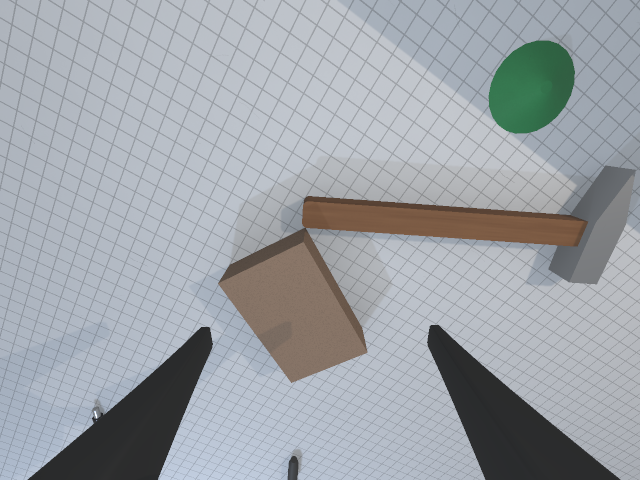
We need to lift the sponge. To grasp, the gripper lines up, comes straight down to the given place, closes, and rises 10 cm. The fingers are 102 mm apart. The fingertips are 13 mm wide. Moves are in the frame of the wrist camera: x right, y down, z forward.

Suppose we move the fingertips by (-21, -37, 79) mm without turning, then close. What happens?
It slips out as the fingers close.

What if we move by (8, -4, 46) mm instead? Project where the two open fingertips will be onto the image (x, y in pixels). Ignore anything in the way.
(251, 305) and (413, 304)

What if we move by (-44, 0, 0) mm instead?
(117, 335) and (334, 334)
